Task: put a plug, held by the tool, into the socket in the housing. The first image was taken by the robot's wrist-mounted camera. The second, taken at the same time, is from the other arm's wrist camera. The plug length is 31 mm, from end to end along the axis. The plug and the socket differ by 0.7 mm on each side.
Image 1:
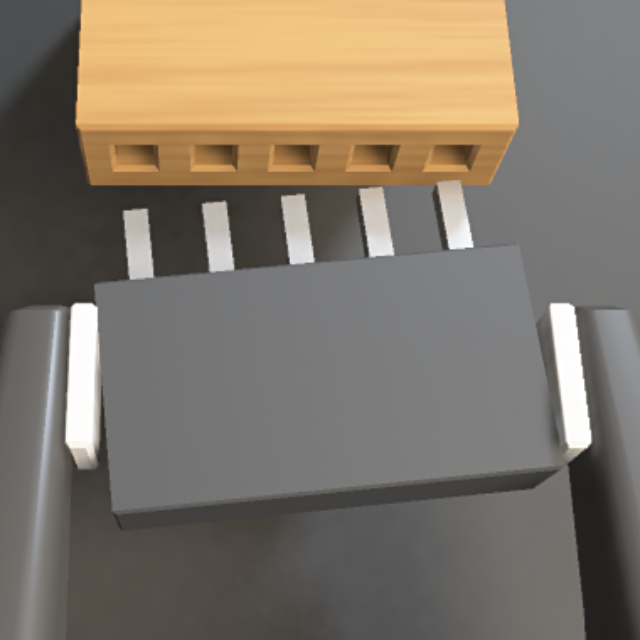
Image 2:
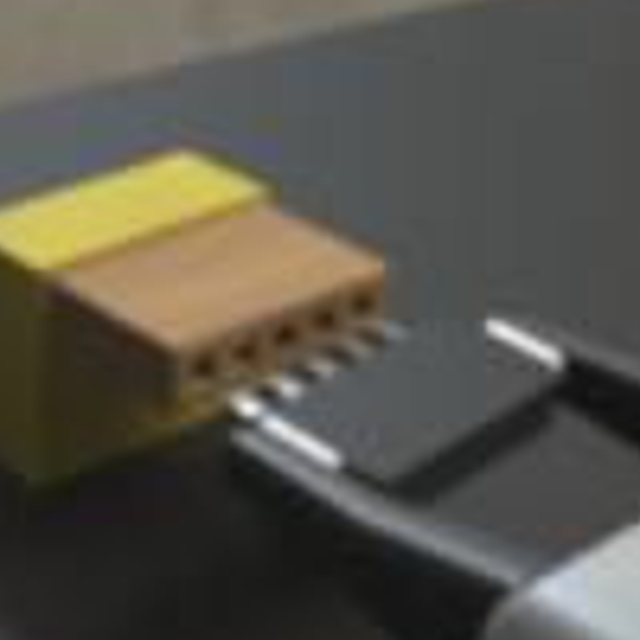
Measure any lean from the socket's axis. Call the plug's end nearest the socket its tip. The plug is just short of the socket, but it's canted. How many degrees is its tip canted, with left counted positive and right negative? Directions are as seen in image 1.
+6°
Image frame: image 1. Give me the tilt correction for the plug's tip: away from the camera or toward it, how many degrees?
Away from the camera, 3°
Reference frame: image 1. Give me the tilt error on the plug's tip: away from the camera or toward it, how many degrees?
Toward the camera, 3°
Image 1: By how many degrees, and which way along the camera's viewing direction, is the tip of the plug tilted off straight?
3° toward the camera
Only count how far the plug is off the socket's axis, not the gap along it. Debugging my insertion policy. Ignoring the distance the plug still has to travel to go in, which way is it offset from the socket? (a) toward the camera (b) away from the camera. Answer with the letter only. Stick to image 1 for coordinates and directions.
b
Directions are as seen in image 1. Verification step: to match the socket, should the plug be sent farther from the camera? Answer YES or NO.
NO
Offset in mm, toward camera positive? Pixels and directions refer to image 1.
-2.7 mm
